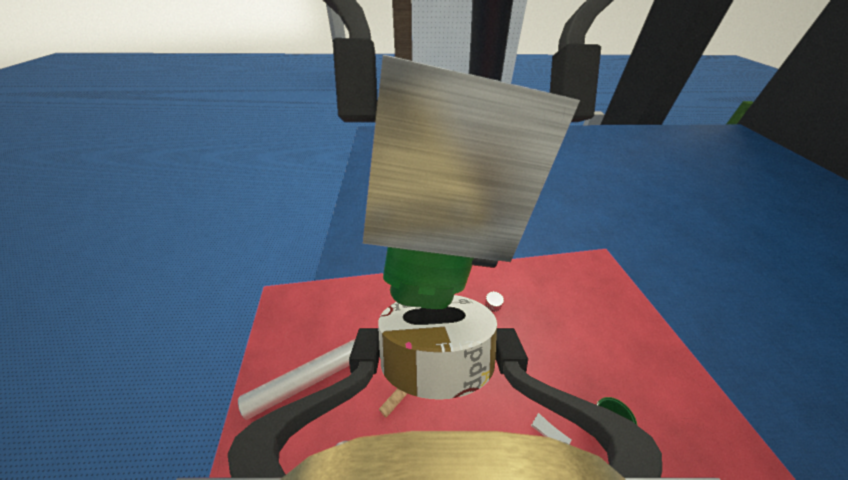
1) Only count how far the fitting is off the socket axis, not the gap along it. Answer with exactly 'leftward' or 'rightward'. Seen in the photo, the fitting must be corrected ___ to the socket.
rightward
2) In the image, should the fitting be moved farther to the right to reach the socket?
Yes
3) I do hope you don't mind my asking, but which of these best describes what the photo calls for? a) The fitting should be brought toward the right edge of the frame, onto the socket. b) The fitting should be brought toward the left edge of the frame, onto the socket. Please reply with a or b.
a
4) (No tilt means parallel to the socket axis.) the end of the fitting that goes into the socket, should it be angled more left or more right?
right
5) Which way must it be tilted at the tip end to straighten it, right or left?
right
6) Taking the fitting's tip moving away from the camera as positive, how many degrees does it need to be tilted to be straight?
-18°
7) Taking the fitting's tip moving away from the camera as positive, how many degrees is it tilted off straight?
18°
